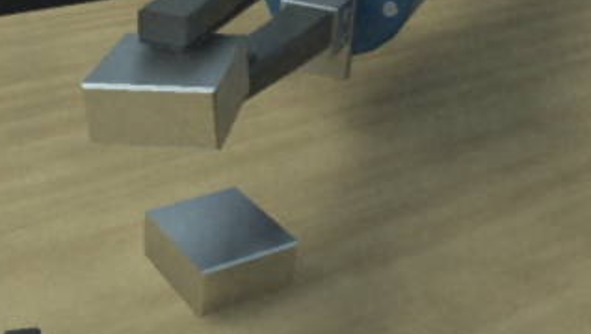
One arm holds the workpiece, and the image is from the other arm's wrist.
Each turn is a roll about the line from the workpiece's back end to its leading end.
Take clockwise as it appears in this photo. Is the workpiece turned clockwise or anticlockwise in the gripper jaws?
Anticlockwise
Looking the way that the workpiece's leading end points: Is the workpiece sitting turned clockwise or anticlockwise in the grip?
Clockwise
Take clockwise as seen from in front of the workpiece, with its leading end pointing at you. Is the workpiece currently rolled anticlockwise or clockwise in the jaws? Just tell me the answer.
Anticlockwise
